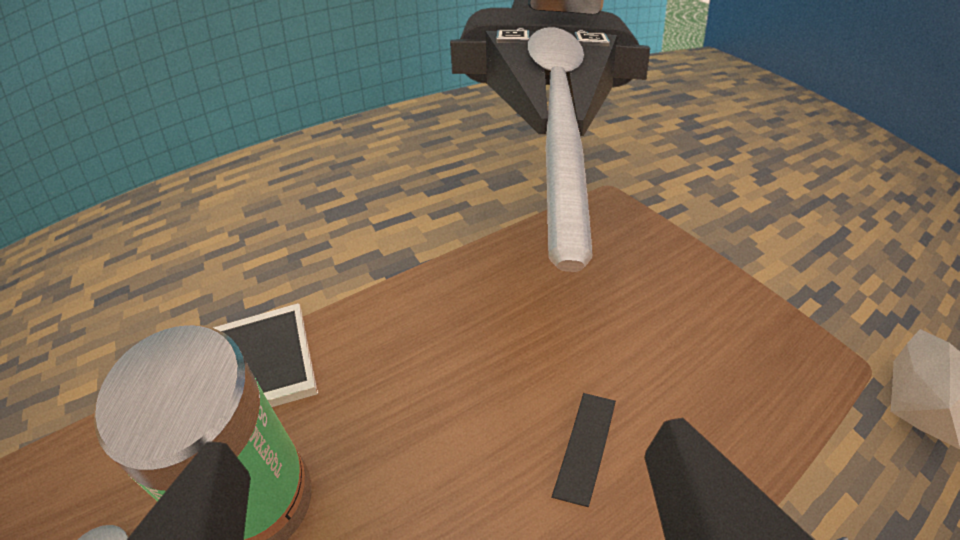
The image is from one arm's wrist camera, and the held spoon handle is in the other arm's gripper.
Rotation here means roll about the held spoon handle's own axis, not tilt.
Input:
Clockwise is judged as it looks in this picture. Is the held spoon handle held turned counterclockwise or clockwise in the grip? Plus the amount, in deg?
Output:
clockwise, 5°

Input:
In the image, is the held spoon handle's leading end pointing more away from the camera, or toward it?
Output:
toward
